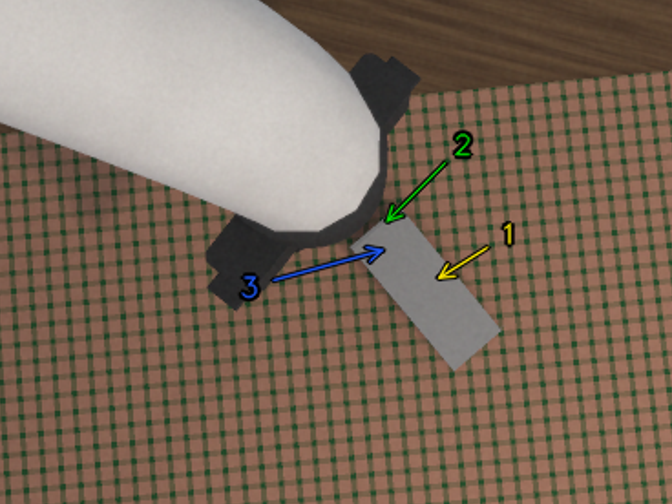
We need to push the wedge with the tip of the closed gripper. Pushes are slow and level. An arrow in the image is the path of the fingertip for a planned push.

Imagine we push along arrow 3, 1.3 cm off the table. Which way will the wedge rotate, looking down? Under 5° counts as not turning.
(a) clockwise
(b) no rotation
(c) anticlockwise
a
